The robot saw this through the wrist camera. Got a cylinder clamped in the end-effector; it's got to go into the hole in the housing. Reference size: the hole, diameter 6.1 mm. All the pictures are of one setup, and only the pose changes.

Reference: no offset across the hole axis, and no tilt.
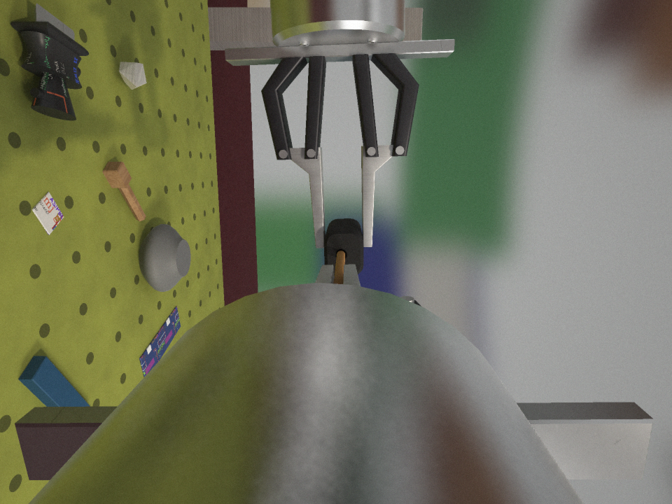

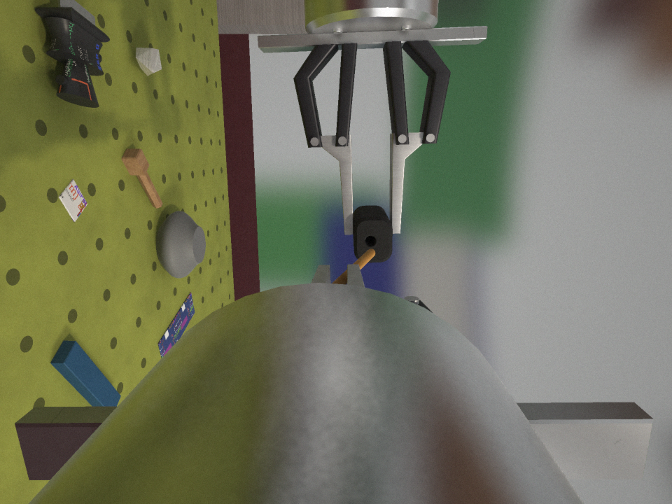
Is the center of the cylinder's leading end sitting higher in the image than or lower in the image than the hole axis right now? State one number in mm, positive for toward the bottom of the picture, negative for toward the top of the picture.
+4

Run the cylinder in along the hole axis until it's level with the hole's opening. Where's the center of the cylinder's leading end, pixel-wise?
(370, 248)

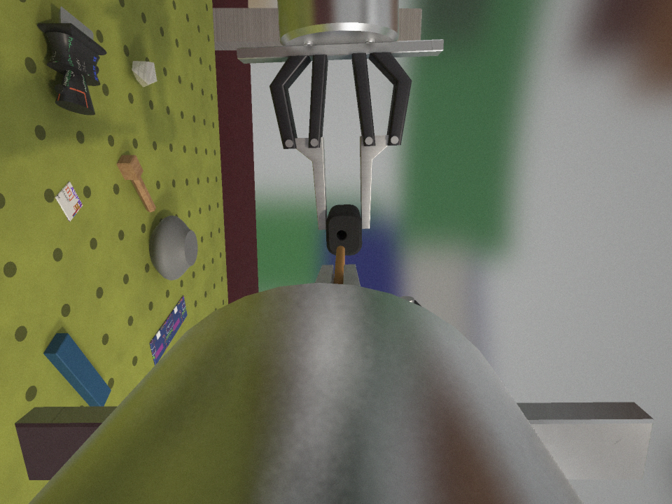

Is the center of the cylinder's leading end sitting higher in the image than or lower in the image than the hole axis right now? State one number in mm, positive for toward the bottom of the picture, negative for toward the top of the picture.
+3

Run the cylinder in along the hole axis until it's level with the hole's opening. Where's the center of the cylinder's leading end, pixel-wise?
(341, 240)

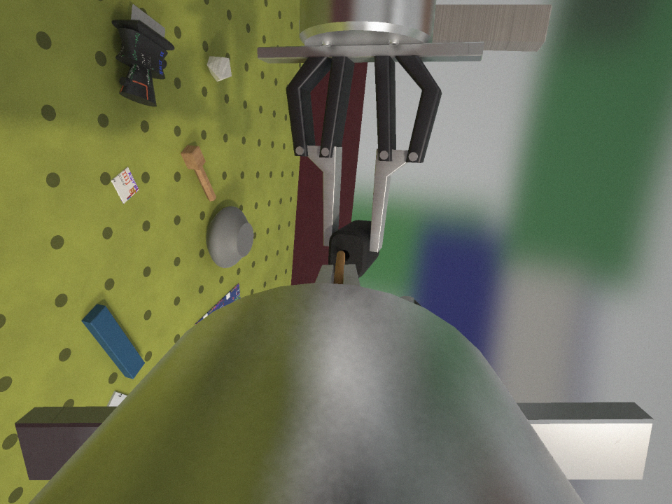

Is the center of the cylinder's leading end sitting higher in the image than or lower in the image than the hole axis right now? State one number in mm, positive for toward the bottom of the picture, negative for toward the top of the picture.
0

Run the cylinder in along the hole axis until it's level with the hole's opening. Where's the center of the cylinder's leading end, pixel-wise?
(341, 254)

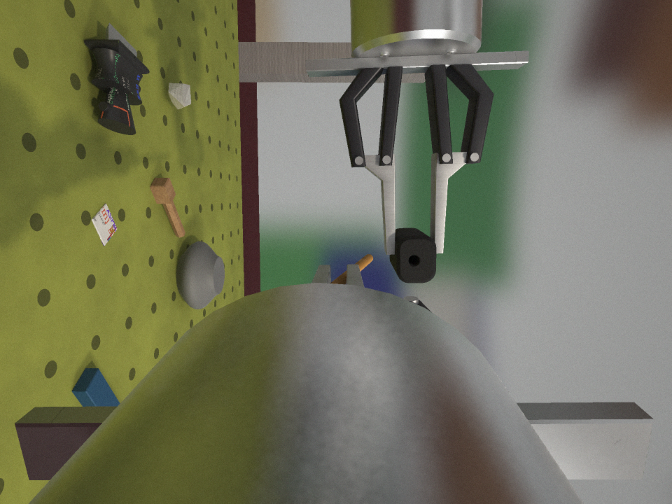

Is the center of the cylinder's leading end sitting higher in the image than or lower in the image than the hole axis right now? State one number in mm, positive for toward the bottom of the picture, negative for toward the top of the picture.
-2

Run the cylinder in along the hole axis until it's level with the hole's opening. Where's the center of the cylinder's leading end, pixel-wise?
(368, 257)

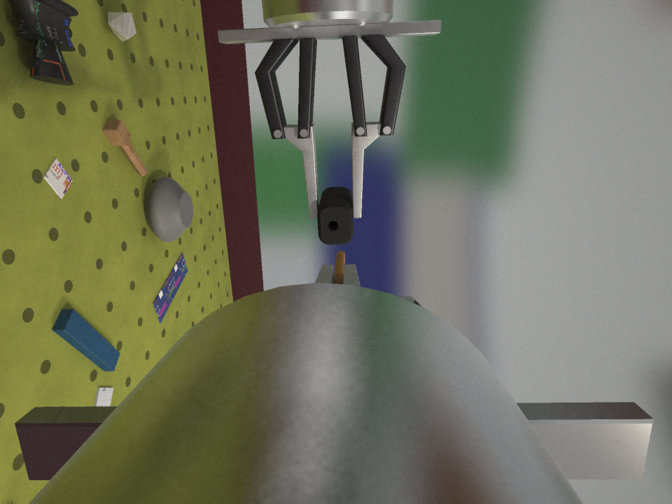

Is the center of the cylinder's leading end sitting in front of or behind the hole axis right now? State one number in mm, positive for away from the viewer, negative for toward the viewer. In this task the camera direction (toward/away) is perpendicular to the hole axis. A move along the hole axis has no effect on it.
+6

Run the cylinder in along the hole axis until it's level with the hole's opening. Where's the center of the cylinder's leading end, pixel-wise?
(341, 235)
